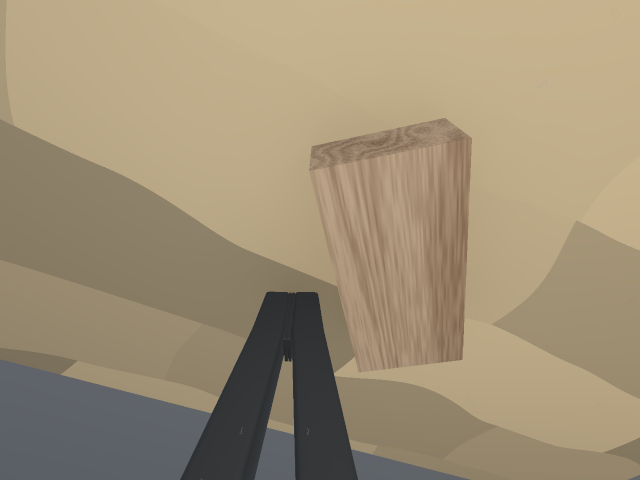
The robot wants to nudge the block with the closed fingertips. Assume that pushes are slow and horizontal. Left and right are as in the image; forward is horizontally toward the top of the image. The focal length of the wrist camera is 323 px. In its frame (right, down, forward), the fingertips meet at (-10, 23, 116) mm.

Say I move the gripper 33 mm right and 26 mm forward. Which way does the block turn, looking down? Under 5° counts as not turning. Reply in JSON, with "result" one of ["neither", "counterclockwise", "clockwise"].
{"result": "clockwise"}
